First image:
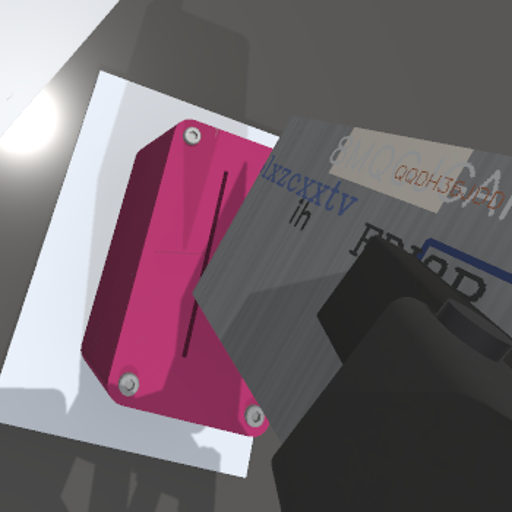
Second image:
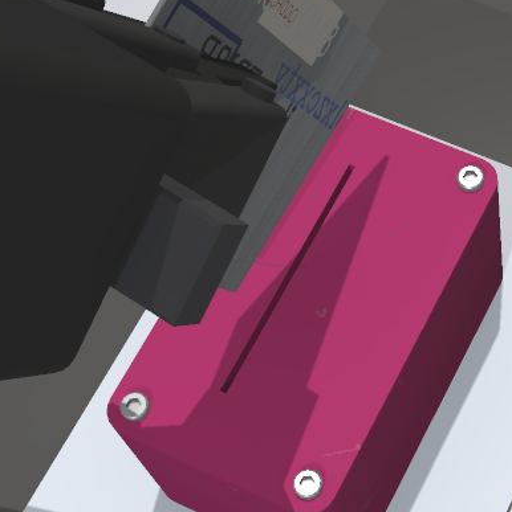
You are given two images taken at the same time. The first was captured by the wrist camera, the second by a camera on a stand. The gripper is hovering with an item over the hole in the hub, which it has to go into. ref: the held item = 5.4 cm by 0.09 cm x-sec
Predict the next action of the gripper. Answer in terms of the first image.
Tilt the item's rear end 20° up in the image and 7° away from the camera, pivoting on its tip. Roll it 9° counterclockwise, as seen from its rear end. Shift the item 14 mm down in the image and 4 mm toward the camera. Then push it straight in.
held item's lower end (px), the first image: [242, 205]
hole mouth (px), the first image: [206, 259]
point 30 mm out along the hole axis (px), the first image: [257, 262]
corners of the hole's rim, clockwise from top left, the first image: [223, 173], [227, 174], [187, 354], [182, 353]
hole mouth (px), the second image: [289, 274]
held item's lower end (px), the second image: [307, 171]
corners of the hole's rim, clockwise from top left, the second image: [347, 167], [353, 170], [228, 389], [222, 386]
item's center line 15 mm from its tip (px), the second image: [283, 157]
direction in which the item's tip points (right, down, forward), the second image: [0.17, 0.10, 0.98]
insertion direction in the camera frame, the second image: [0.03, 0.42, 0.91]
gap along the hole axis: 18 mm
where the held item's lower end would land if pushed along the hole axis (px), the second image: [319, 213]
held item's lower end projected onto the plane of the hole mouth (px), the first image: [214, 210]

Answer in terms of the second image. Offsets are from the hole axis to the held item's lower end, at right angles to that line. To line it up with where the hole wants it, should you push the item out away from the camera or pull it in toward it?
Pull in

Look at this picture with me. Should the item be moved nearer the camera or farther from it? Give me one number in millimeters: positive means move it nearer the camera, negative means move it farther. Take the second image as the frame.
+11 mm
